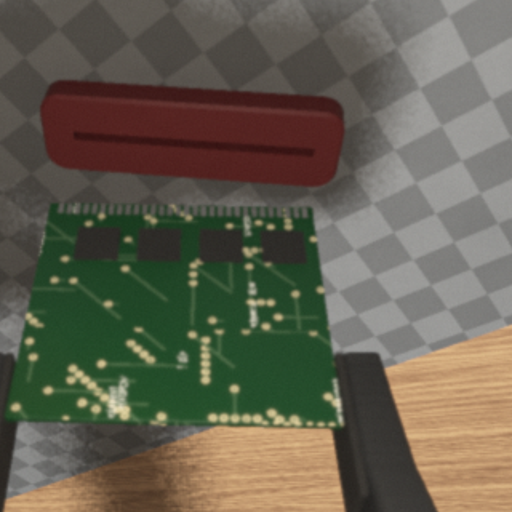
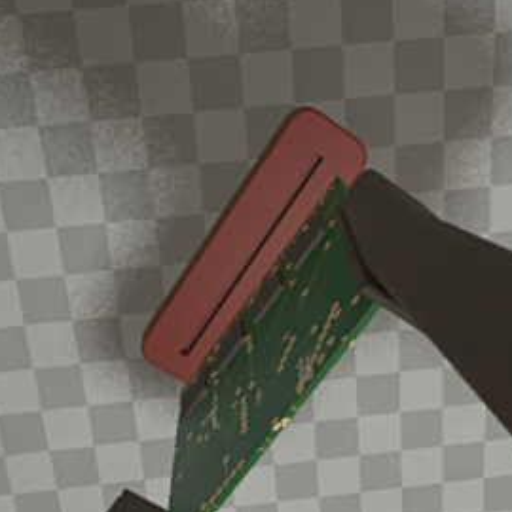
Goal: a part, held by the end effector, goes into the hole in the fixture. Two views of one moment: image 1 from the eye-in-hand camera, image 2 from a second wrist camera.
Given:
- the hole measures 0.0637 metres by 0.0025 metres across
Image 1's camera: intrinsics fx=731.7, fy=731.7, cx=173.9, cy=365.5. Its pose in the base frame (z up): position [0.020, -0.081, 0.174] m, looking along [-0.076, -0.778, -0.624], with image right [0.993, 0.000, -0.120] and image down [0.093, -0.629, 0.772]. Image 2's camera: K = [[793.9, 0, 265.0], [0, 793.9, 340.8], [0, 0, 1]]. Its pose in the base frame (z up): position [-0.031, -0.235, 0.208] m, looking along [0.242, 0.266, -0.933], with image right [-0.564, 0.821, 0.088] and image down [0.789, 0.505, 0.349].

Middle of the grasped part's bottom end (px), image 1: [181, 207]
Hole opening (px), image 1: [192, 144]
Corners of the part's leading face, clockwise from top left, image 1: [55, 202], [307, 206], [306, 212], [55, 207]
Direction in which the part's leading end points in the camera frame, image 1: [0.03, -0.77, 0.63]
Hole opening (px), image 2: [249, 259]
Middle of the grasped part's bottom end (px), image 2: [257, 289]
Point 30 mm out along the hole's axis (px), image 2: [258, 293]
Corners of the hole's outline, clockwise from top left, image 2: [315, 153], [323, 159], [187, 357], [179, 352]
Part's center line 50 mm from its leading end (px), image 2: [267, 395]
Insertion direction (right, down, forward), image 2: [-0.09, -0.35, 0.93]
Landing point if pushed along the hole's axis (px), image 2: [249, 260]
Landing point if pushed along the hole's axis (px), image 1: [192, 143]

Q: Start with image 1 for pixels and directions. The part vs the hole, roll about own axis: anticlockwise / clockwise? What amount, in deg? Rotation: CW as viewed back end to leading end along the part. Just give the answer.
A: 0°

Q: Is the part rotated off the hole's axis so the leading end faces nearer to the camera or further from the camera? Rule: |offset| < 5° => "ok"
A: ok

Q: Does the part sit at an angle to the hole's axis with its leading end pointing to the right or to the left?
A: Left

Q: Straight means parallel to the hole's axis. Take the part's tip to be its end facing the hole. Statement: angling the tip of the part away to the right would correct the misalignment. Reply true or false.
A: true
